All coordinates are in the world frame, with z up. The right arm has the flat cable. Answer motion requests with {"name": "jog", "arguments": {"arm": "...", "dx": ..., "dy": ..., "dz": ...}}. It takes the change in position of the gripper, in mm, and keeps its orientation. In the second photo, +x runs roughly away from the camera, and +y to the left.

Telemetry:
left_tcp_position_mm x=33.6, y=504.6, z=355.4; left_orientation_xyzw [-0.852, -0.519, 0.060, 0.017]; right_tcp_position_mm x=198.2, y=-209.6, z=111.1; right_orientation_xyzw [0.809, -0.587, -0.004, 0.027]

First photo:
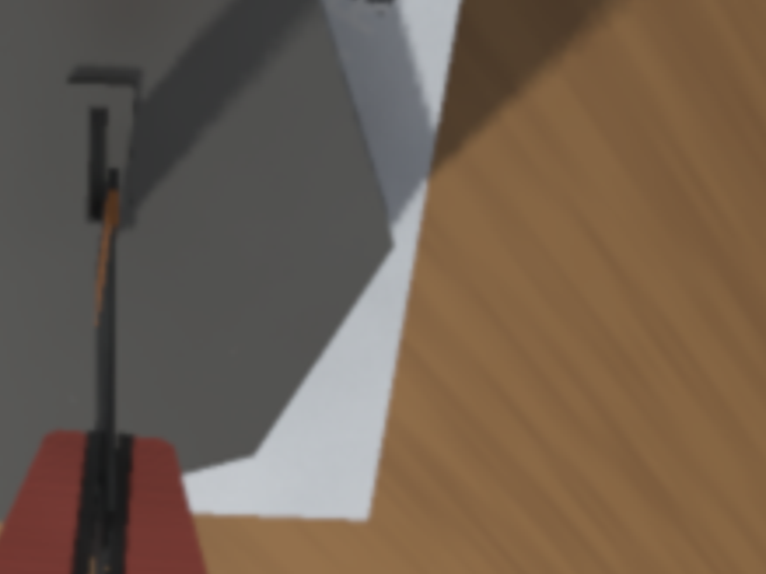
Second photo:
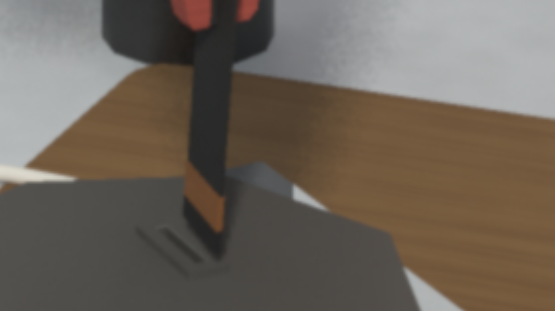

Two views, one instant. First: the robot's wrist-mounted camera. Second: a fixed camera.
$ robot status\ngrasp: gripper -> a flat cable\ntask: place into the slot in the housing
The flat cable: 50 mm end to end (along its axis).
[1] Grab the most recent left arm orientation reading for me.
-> [-0.852, -0.519, 0.060, 0.017]

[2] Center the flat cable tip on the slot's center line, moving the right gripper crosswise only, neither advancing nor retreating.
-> {"name": "jog", "arguments": {"arm": "right", "dx": 3.8, "dy": 2.7, "dz": 0.0}}

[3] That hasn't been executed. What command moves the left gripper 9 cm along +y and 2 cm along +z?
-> {"name": "jog", "arguments": {"arm": "left", "dx": 0.0, "dy": 90.0, "dz": 20.0}}
